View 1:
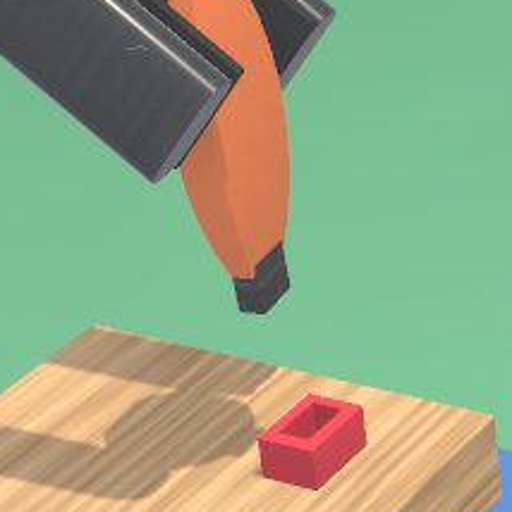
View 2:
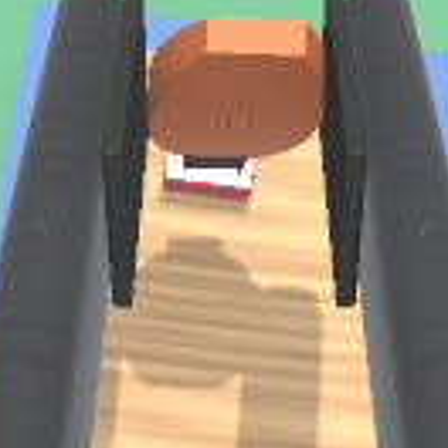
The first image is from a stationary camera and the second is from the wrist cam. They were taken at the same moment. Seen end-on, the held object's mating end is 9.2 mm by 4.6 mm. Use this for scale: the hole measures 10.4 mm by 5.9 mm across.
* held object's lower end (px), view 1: (265, 300)
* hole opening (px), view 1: (310, 419)
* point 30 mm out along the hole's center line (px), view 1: (290, 262)
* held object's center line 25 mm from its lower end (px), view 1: (238, 164)
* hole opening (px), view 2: (211, 154)
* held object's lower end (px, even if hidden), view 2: (212, 154)
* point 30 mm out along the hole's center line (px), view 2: (223, 99)
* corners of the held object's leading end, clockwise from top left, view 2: (184, 140), (241, 142), (241, 169), (183, 167)
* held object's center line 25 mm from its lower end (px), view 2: (227, 114)
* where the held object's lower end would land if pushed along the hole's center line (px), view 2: (204, 189)
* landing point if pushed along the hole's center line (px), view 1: (280, 411)
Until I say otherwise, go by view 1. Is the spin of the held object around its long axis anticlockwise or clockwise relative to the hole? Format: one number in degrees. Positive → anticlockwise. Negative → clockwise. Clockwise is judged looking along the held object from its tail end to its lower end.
+6
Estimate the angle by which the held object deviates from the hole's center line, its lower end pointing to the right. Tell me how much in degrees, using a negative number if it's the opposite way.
+3
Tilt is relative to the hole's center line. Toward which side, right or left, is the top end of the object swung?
left
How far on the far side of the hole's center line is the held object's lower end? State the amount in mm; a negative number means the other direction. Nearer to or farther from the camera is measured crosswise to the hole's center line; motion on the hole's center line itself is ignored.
+4.1
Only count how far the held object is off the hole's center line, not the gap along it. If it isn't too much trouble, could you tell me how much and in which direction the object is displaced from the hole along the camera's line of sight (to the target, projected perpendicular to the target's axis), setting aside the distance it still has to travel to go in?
4.1 mm away from the camera
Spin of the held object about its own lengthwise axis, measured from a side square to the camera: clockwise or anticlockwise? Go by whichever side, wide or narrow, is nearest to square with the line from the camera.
clockwise
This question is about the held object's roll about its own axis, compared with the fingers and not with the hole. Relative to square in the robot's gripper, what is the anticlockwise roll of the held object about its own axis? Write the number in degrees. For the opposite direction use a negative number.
-1
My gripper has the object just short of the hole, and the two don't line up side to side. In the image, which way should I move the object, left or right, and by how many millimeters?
Right, 4.7 mm
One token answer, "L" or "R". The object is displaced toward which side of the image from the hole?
L
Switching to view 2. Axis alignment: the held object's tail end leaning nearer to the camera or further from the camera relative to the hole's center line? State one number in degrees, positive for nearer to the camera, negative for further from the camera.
+3
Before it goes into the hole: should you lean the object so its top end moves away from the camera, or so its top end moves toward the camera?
away
